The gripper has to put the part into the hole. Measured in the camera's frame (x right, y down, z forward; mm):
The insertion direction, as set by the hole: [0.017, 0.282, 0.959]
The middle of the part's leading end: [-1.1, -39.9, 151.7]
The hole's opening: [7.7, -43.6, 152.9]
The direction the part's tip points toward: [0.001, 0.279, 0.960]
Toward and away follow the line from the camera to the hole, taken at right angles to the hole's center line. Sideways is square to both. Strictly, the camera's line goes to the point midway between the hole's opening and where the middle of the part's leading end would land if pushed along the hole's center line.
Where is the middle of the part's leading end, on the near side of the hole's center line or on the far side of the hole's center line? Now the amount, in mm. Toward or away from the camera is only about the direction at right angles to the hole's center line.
near side, 4.0 mm
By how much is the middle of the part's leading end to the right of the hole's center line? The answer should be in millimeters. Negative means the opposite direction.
-8.7
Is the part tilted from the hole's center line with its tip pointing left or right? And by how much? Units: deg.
left, 1°
